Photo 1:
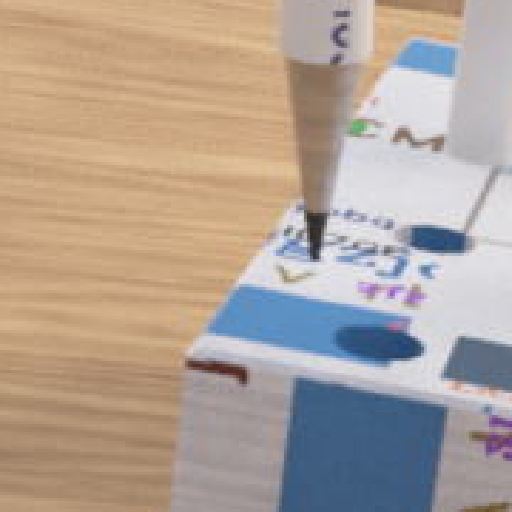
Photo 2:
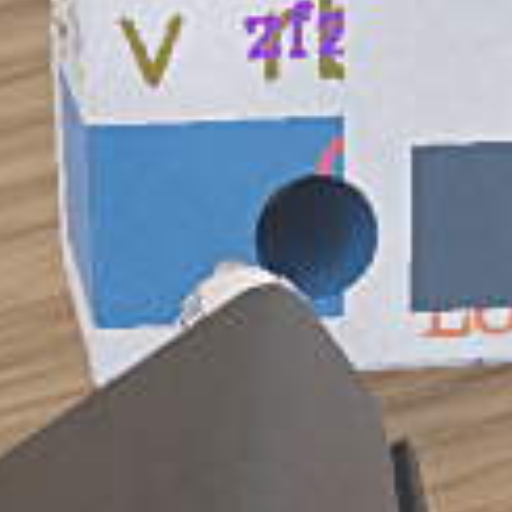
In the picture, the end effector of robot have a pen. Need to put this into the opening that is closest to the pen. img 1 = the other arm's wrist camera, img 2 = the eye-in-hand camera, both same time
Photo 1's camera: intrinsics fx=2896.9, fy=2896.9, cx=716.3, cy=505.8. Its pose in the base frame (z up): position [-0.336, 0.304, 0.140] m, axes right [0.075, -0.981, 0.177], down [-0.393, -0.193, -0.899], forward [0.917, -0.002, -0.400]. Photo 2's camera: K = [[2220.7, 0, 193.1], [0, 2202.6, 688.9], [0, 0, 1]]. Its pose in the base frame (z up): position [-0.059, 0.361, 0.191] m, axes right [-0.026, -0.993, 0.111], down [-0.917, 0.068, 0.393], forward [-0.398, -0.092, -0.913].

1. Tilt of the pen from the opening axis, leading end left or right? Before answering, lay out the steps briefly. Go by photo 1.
Leading end at (314, 259)
20 mm back along its center line: (324, 44)
If it were straight, that would be at (342, 46)
The difference has a component of 17.8 px left
At about 11.56 px/mm, that's 17.8 / 11.56 = 1.5 mm
Its tail end leans asin(1.5 / 20) = 4° that way, so its leading end points right
So: Right
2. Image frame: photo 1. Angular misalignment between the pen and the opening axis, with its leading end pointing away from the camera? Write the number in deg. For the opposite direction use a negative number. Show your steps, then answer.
If it were straight, the pen would be seen about 70° from end-on
It's seen about 70° from end-on
Its tail end leans 70 - 70 = 0°
So: 0
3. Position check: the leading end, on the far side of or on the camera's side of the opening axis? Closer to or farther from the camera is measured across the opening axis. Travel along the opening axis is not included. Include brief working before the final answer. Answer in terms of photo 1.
Photo 1: leading end at (314, 259), opening at (378, 343)
Photo 2: leading end at (228, 260), opening at (316, 237)
Let g be the gap along the axis, d the offset away from photo 1's camera, and s the offset to the right in photo 1
s ≈ -6.8 mm
In photo 1 it looks 6.6 mm out along the axis: 0.93 g + 0.37 d + 0.01 s = 6.6
In photo 2 it looks -2.4 mm out along the axis: 0.26 g - 0.85 d + 0.47 s = -2.4
Solving: g = 6.7 mm, d = 1.1 mm
So: Far side
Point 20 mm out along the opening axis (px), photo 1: (408, 134)
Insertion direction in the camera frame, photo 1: [-0.18, 0.90, 0.40]
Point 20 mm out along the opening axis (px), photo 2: (370, 305)
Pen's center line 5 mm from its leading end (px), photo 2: (232, 278)
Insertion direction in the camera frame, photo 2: [-0.11, -0.39, 0.91]
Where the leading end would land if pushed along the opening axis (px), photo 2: (216, 239)
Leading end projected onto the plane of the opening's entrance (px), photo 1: (305, 328)
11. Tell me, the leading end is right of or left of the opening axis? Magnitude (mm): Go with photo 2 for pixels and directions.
Left, 6.9 mm
